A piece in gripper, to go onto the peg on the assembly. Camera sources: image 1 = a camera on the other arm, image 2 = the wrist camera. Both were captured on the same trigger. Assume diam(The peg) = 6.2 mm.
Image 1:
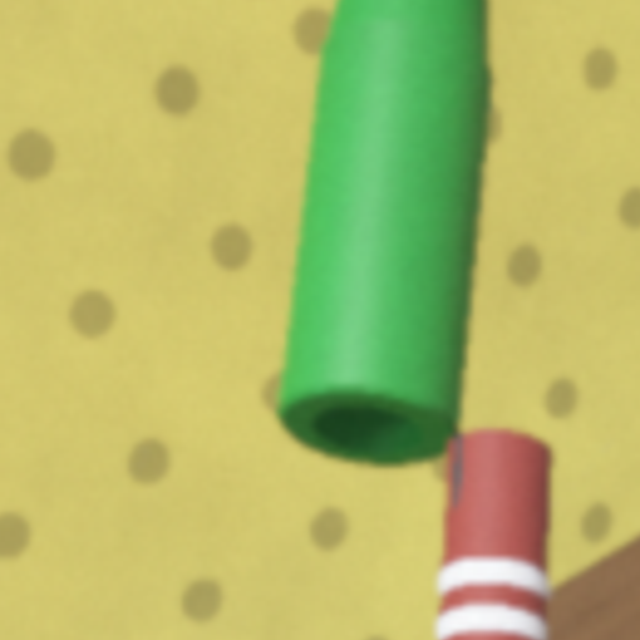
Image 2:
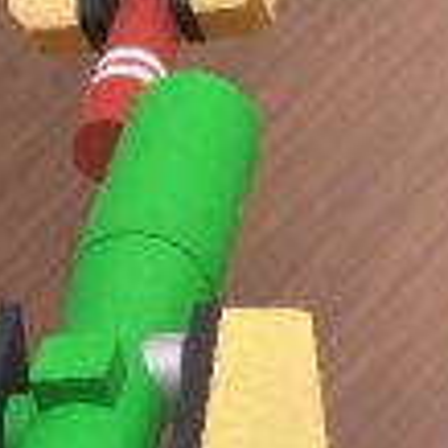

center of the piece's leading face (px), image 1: (368, 430)
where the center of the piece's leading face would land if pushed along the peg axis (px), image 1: (367, 438)
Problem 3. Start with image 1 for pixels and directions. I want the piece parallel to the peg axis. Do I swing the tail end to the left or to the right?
left
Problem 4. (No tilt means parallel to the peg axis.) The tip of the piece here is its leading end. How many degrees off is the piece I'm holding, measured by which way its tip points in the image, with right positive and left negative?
-2.3°
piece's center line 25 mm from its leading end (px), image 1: (407, 63)
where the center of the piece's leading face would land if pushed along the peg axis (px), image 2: (196, 125)
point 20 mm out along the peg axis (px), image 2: (68, 286)
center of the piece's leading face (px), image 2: (196, 128)
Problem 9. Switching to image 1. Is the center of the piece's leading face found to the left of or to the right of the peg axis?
left
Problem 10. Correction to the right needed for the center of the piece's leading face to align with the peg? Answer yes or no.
yes
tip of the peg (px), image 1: (500, 451)
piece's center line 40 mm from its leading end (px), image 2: (98, 424)
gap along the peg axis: 0.5 mm
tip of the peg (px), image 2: (109, 153)
